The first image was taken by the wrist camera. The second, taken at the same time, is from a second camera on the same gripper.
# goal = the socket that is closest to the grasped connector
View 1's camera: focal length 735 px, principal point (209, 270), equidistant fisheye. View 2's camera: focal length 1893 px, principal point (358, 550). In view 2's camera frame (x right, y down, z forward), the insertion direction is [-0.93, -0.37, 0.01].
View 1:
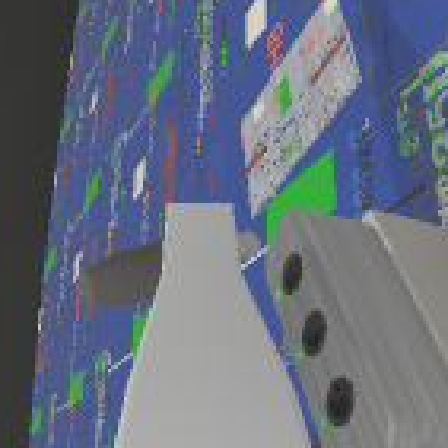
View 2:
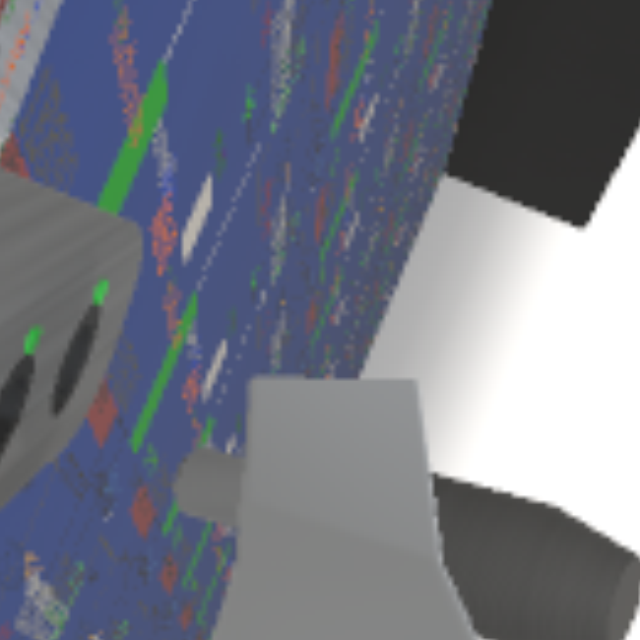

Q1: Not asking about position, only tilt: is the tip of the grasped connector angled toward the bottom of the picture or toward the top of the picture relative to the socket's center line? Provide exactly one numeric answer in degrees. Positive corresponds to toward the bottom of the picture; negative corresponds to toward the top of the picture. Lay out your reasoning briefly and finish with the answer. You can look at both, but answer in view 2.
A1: Tip at (186, 478)
30 mm back along its center line: (537, 577)
If it were straight, that would be at (540, 621)
The difference has a component of 39.9 px toward the top of the picture
At about 13.27 px/mm, that's 39.9 / 13.27 = 3.0 mm
Its back end leans asin(3.0 / 30) = 6° that way, so its tip points toward the bottom of the picture
=> 6
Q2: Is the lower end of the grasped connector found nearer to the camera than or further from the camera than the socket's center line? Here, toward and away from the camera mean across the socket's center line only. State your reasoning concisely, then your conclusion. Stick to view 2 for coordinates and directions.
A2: View 2: tip at (186, 478), socket at (75, 359)
View 1: tip at (255, 243), socket at (291, 274)
Let g be the gap along the axis, d the offset away from view 2's camera, and s the offset downward in view 2
s ≈ 5.3 mm
In view 2 it looks 11.4 mm out along the axis: 0.98 g + 0.18 d = 11.4
In view 1 it looks -5.0 mm across the axis (down is positive): -0.83 d - 0.56 s = -5.0
Solving: g = 11.2 mm, d = 2.4 mm
=> further
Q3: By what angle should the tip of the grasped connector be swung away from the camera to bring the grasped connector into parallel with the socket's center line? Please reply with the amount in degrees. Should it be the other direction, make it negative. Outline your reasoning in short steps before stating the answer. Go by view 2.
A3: If it were straight, the grasped connector would be seen about 84° from end-on
It's seen about 61° from end-on
Its back end leans 84 - 61 = 23° nearer to the camera, so its tip points further from the camera
=> -23
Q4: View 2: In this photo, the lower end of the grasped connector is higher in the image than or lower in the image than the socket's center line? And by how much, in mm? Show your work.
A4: Tip at (186, 478), socket at (75, 359)
Gap along the axis ≈ 11.1 mm
Pushed straight in, it lands at (55, 425)
Its miss has a component of 68.0 px toward the bottom of the picture
Scale that way ≈ 12.84 px/mm
Offset = 68.0 / 12.84 = 5.3 mm
=> lower, 5.3 mm
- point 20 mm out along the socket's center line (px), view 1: (205, 259)
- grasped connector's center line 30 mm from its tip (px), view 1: (120, 279)
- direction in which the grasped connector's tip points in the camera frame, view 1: [0.86, -0.24, 0.45]
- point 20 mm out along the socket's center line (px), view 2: (315, 456)
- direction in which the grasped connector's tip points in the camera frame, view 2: [-0.88, -0.26, 0.40]
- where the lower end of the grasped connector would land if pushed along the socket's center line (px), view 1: (302, 252)
